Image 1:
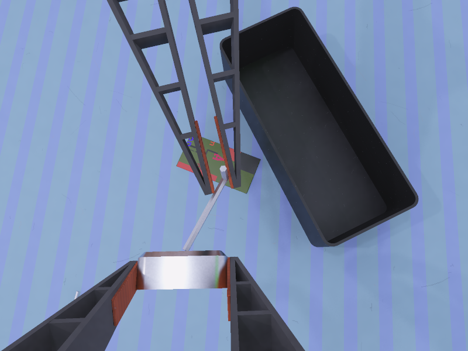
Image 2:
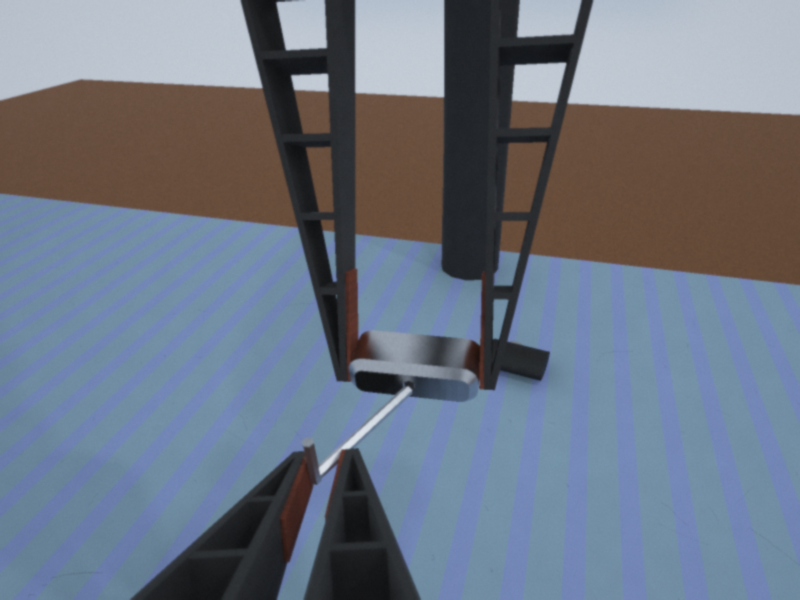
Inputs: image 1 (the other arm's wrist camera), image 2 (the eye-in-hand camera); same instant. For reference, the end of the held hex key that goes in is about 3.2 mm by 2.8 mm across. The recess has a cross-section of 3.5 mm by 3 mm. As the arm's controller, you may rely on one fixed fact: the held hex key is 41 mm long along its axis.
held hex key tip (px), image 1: (185, 250)
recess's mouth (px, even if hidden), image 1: (184, 252)
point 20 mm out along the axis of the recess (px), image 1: (186, 209)
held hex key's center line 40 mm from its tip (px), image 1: (225, 176)
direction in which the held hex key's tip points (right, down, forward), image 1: [-0.46, 0.85, -0.25]
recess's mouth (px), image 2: (408, 385)
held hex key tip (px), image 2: (408, 389)
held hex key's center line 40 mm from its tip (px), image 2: (313, 477)
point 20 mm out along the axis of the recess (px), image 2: (396, 437)
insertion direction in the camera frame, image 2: [0.19, -0.61, 0.77]
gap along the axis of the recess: 0.7 mm
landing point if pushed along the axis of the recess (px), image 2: (409, 388)
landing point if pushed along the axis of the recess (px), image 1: (185, 252)
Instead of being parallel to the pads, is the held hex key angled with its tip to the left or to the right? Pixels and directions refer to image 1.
left
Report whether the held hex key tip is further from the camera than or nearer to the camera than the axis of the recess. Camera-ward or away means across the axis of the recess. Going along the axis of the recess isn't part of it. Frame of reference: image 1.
further
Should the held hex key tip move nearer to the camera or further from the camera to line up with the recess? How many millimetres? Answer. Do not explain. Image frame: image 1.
nearer, 1.1 mm
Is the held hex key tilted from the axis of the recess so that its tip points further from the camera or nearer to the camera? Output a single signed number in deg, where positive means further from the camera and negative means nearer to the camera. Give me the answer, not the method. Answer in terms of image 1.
7
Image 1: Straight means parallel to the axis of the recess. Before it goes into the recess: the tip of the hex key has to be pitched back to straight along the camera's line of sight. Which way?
Toward the lens
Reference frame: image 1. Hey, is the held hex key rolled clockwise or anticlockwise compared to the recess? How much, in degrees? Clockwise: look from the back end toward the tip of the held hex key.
Can't tell exactly from this view: somewhere between 20° clockwise and 10° anticlockwise. I'd look again from closer, or from another side.
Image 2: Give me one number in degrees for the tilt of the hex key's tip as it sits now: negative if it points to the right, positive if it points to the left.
-28°
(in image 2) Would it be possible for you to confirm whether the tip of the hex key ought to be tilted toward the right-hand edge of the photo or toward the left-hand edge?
It ought to be tilted toward the left-hand edge.
